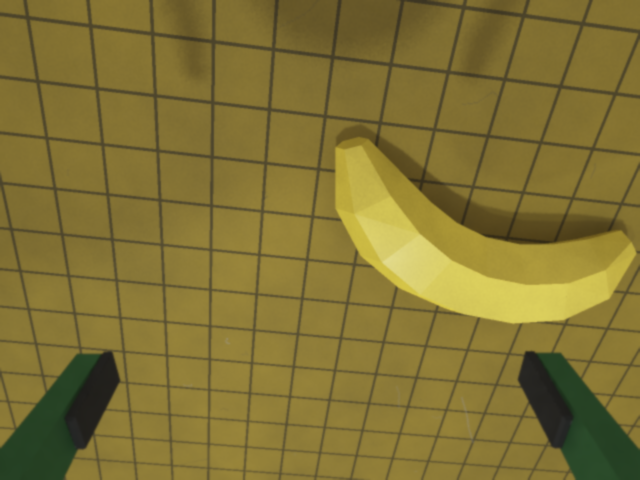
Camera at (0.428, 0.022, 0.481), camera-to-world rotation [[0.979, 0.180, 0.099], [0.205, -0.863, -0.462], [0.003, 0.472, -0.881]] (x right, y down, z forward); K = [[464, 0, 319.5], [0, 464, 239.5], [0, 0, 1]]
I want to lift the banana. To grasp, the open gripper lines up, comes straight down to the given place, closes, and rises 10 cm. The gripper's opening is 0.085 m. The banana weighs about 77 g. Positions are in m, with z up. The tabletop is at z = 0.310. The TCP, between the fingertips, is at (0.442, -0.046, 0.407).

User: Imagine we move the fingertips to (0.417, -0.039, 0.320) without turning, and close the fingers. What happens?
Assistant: A finger hits the banana on the way in.
